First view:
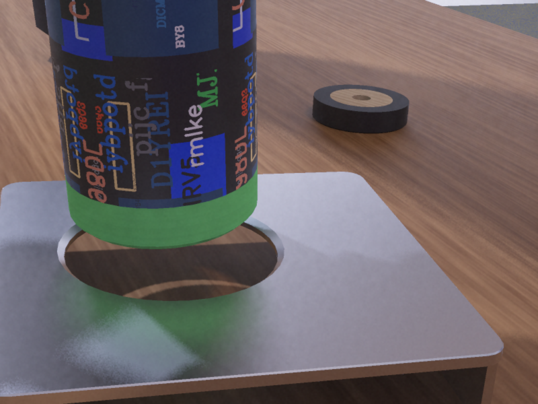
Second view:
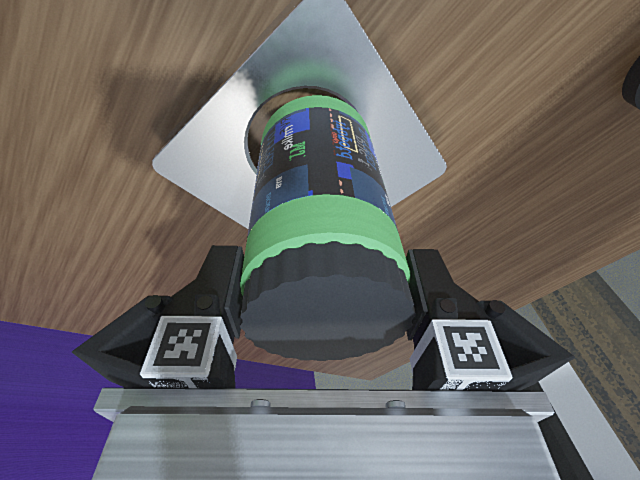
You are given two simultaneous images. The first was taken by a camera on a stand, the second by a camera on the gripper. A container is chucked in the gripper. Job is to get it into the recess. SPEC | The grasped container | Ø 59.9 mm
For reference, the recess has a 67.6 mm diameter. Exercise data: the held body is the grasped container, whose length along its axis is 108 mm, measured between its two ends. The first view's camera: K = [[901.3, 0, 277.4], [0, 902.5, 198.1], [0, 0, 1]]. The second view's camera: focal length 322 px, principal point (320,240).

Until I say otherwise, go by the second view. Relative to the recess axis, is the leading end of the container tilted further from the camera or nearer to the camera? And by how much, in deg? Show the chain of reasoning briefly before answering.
If it were straight, the container would be seen about 33° from end-on
It's seen about 31° from end-on
Its rear end leans 33 - 31 = 2° nearer to the camera, so its leading end points further from the camera
So: 2° further

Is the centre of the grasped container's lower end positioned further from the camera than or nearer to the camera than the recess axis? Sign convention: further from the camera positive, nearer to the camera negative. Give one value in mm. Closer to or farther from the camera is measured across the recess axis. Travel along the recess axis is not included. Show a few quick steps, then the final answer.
The second view: leading end at (316,147), recess at (305,147)
The first view: leading end at (164,205), recess at (172,245)
Let g be the gap along the axis, d the offset away from the second view's camera, and s the offset to the right in the second view
s ≈ 5.7 mm
In the second view it looks 1.3 mm out along the axis: 0.54 g + 0.84 d - 0.02 s = 1.3
In the first view it looks 12.9 mm out along the axis: 0.9 g - 0.17 d + 0.4 s = 12.9
Solving: g = 10.8 mm, d = -5.3 mm
So: -5.3

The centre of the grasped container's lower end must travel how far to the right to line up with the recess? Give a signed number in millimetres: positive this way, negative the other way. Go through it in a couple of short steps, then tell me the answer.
Leading end at (316,147), recess at (305,147)
Gap along the axis ≈ 10.8 mm
Pushed straight in, it lands at (313,137)
Its miss has a component of 9.8 px to the right
Scale that way ≈ 1.71 px/mm
Offset = 9.8 / 1.71 = 5.7 mm
So: -5.7

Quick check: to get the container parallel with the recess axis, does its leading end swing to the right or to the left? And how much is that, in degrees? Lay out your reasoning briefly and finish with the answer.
Leading end at (316,147)
50 mm back along its center line: (320,207)
If it were straight, that would be at (330,208)
The difference has a component of 9.6 px to the left
At about 2.21 px/mm, that's 9.6 / 2.21 = 4.3 mm
Its rear end leans asin(4.3 / 50) = 5° that way, so its leading end points to the right
So: 5° left
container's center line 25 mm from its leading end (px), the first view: (160,133)
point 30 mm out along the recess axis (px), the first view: (173,157)
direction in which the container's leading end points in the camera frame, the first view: [0.00, 0.89, 0.45]
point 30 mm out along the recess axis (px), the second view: (311,178)
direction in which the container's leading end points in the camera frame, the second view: [-0.04, -0.74, 0.68]
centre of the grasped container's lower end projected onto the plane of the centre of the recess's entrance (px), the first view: (164,235)
